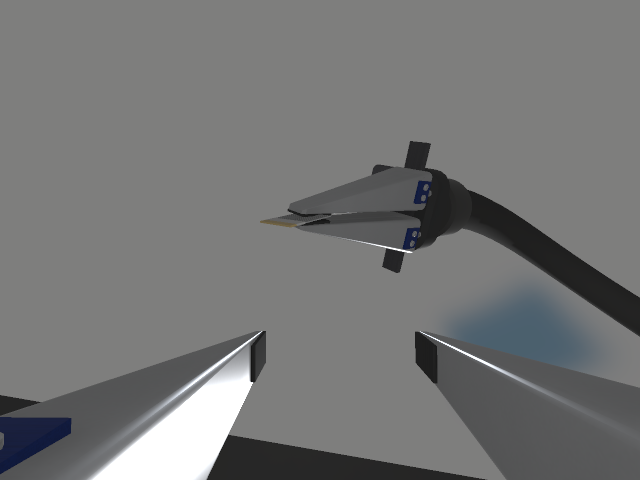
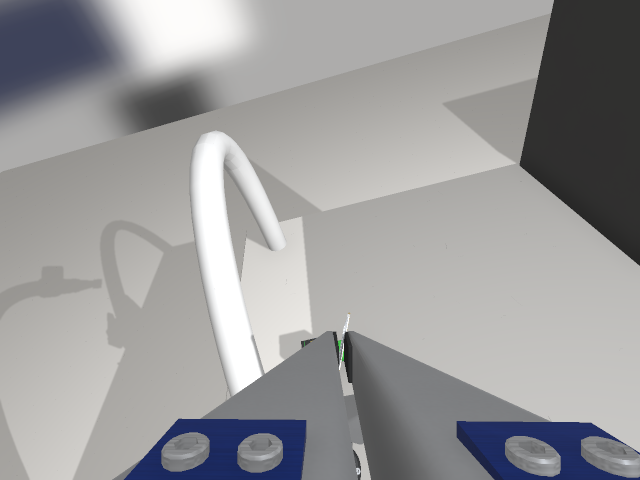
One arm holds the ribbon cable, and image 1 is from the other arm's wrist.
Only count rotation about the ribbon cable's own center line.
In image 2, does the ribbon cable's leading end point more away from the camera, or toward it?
Away
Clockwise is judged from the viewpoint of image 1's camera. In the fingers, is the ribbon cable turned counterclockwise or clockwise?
Counterclockwise
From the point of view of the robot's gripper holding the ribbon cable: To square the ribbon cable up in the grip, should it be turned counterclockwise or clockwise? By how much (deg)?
Counterclockwise, 11 deg
